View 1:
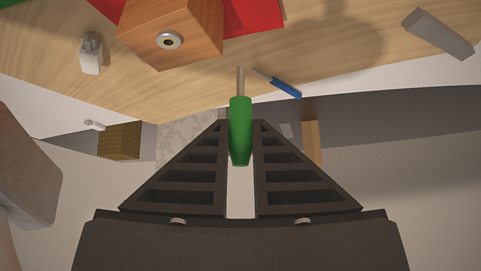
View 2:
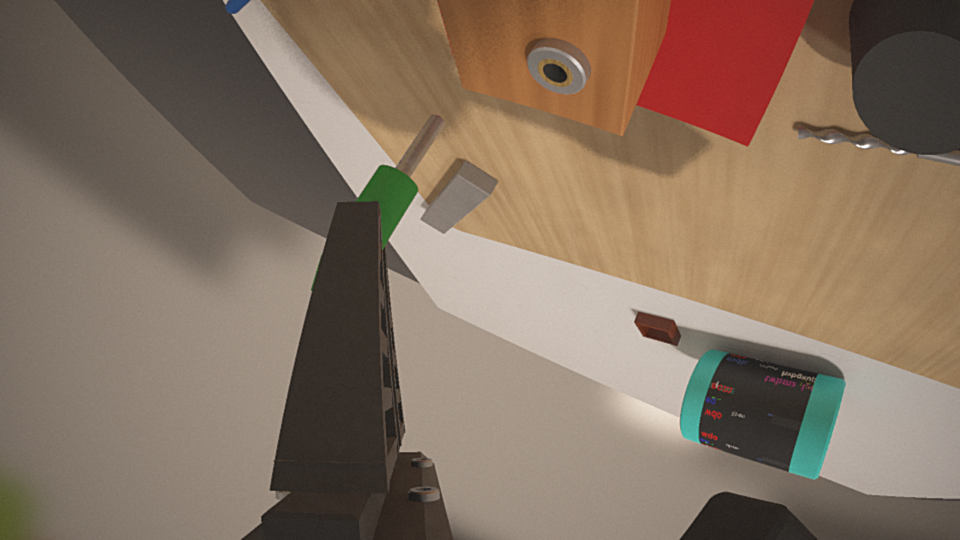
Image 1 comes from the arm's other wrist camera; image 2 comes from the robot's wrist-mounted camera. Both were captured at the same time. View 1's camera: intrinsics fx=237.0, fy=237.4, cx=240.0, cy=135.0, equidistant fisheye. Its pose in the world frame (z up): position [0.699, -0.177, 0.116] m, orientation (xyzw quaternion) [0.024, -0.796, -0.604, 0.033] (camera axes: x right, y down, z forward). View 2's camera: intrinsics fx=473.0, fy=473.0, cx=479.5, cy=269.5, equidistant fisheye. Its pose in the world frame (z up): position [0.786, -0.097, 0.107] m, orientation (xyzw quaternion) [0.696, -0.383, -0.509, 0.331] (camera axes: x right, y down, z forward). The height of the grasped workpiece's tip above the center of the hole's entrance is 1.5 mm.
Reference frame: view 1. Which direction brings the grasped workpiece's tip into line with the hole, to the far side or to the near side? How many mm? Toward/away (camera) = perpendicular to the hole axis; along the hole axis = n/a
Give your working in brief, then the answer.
View 1: leading end at (240, 66), hole at (168, 42)
View 2: leading end at (438, 118), hole at (555, 73)
Let g be the gap along the axis, d the offset away from view 1's camera, and s the offset to the right in view 1
s ≈ 33.3 mm
In view 1 it looks 6.2 mm out along the axis: 0.8 g + 0.59 d - 0.12 s = 6.2
In view 2 it looks -17.8 mm across the axis (right is positive): -1.0 d - 0.08 s = -17.8
Solving: g = 1.6 mm, d = 15.1 mm
So: near side, 15.1 mm

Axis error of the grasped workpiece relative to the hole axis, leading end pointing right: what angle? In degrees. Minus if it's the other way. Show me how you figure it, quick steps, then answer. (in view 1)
Leading end at (240, 66)
30 mm back along its center line: (240, 125)
If it were straight, that would be at (242, 125)
The difference has a component of 1.5 px left
At about 2.26 px/mm, that's 1.5 / 2.26 = 0.7 mm
Its back end leans asin(0.7 / 30) = 1° that way, so its leading end points right
So: 1
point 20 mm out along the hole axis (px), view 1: (162, 83)
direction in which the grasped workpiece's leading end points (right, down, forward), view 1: [0.00, -0.96, 0.27]
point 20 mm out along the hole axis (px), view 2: (504, 160)
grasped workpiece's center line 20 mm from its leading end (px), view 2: (393, 186)
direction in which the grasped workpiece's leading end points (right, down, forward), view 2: [0.45, -0.85, 0.28]
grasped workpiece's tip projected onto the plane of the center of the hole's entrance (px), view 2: (442, 114)
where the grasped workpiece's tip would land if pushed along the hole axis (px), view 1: (240, 64)

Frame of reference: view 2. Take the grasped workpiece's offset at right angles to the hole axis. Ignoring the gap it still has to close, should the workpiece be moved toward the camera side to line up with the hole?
Yes

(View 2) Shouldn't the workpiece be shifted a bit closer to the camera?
Yes
